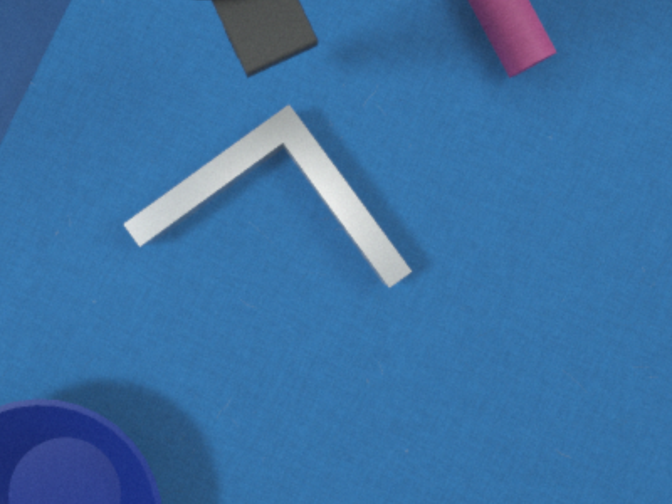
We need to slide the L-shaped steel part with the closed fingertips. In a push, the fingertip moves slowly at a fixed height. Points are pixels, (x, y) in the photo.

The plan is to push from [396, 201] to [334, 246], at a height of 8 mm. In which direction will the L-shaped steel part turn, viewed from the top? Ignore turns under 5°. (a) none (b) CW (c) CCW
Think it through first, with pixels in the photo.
In the photo, it goes mostly left.
The center of mass is at [277, 191].
The push's line passes below the center of mass.
Pushing left, below the center of mass, turns it clockwise.
Answer: b
